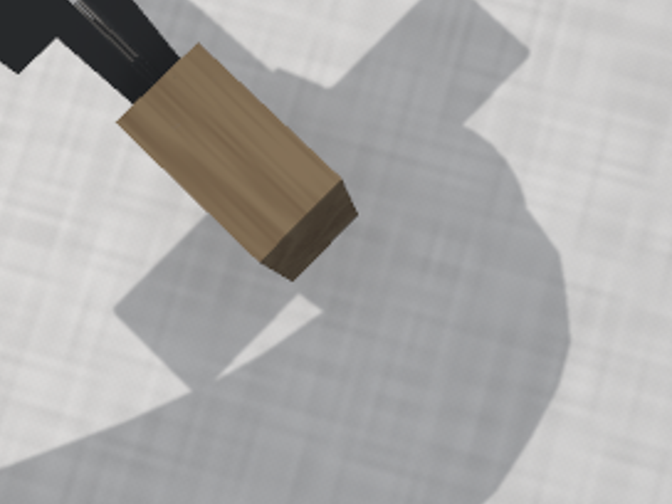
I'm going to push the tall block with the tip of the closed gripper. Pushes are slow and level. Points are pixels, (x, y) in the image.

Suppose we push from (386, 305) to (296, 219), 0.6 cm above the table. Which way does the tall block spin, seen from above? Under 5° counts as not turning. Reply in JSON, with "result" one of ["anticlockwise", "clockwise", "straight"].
{"result": "straight"}
